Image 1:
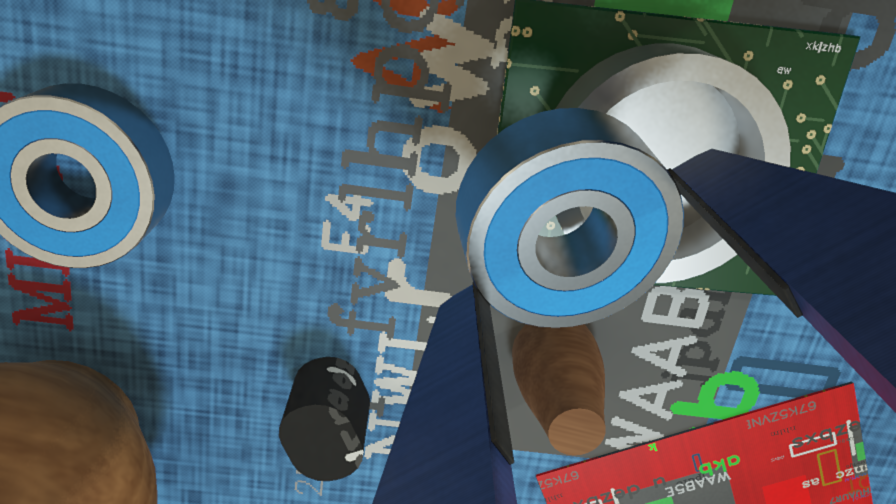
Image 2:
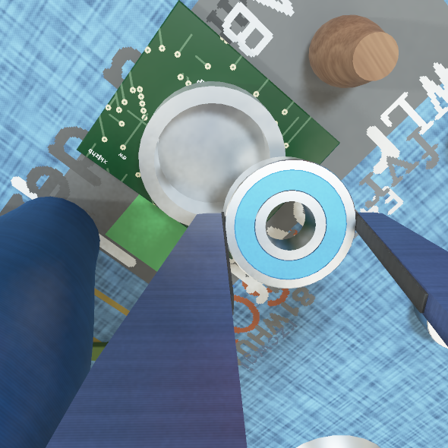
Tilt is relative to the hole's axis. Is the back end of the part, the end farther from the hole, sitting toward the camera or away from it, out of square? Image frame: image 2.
Toward the camera

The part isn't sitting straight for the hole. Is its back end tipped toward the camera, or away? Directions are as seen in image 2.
Toward

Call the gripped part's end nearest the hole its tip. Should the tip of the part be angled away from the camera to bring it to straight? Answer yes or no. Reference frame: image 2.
no

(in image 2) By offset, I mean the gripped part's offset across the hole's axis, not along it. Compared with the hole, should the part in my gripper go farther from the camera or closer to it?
It should go closer to the camera.

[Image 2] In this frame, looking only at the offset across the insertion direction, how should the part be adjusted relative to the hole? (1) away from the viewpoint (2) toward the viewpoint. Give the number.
2

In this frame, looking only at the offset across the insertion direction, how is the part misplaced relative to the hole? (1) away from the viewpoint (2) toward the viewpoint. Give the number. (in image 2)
1

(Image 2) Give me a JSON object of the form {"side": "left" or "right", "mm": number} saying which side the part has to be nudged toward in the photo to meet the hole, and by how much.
{"side": "left", "mm": 16.8}
